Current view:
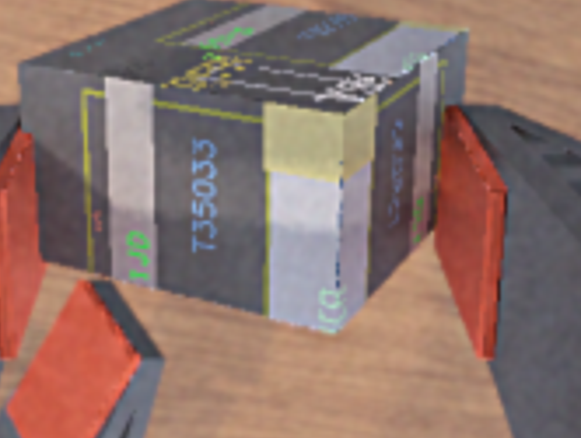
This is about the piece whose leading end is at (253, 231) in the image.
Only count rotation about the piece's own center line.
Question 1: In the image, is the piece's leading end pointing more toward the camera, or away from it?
away

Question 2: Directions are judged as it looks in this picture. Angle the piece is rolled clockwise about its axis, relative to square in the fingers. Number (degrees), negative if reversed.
28
